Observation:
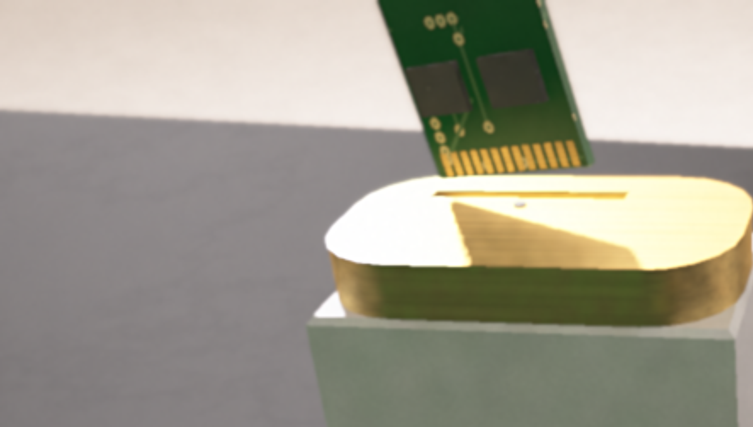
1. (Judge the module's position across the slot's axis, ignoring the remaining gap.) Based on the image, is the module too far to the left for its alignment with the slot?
Yes
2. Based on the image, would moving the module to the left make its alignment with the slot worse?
Yes
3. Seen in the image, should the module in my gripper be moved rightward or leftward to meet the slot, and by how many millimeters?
Rightward, 1.6 mm
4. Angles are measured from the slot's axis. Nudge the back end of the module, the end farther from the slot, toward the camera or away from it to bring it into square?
Toward the camera
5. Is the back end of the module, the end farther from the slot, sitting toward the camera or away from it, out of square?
Away from it
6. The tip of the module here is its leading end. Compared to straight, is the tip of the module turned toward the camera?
Yes
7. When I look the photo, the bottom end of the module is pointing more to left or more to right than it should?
right
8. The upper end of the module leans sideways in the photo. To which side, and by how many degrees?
Left, 12°
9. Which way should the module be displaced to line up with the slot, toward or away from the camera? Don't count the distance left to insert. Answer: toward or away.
away
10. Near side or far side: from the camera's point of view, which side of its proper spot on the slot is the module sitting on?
Near side
